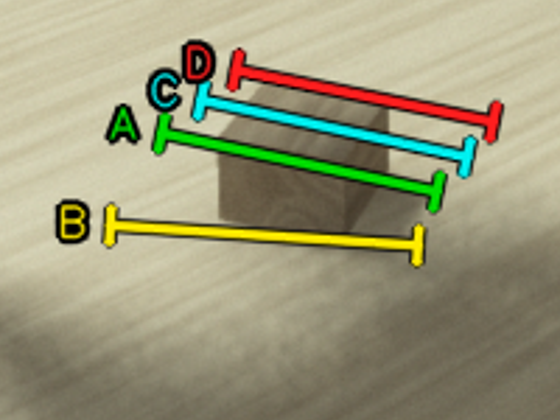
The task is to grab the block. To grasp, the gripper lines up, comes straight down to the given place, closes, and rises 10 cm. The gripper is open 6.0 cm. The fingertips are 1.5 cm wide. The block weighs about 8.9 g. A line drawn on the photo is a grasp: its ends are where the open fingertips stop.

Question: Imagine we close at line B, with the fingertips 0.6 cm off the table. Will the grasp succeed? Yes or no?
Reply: No
